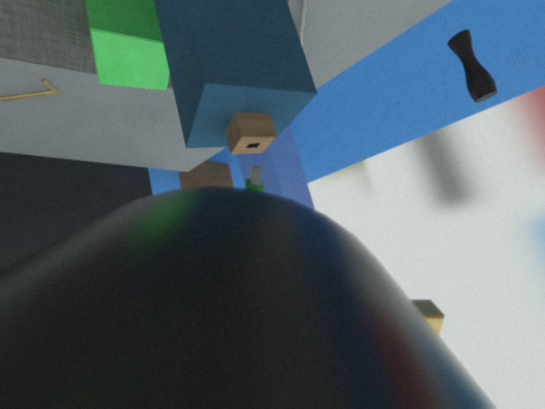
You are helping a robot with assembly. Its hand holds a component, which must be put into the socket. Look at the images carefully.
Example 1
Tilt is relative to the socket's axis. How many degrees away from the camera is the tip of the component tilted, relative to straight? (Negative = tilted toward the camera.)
9°
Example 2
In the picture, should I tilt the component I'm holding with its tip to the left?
Yes
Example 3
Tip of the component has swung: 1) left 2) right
2
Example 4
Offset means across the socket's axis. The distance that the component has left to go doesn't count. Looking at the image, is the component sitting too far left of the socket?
Yes
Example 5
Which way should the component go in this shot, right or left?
It should go right.
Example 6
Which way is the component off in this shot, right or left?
It's off to the left.
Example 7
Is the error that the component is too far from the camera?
Yes
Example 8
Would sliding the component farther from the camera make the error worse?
Yes
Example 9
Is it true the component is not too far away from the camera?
No
